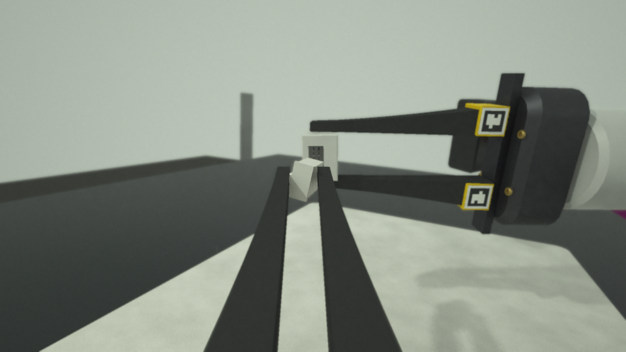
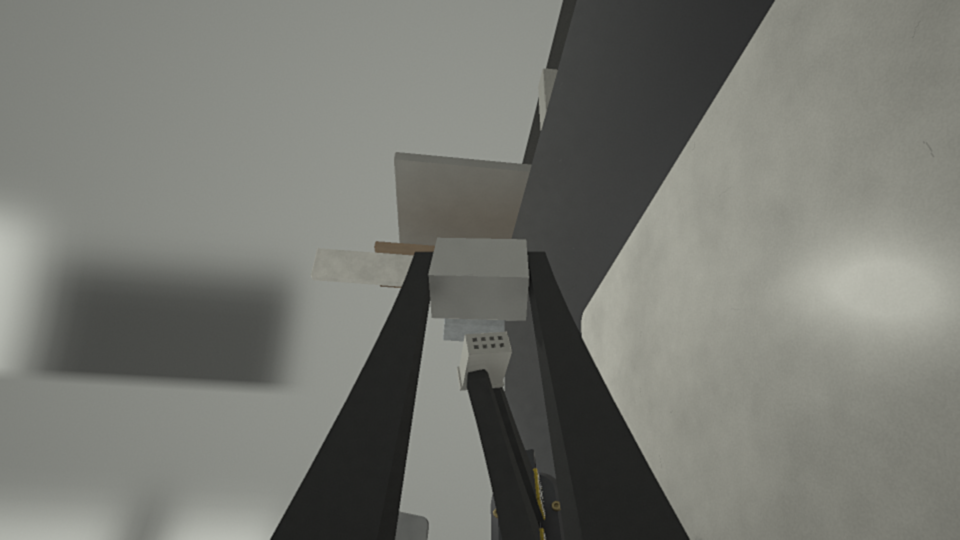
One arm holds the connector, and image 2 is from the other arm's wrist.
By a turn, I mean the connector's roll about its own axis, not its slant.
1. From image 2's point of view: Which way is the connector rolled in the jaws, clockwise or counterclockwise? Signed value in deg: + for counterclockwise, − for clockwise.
+13
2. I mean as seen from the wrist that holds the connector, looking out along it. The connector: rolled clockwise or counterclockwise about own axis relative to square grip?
Clockwise
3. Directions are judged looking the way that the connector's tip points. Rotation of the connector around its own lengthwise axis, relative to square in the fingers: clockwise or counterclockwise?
Clockwise
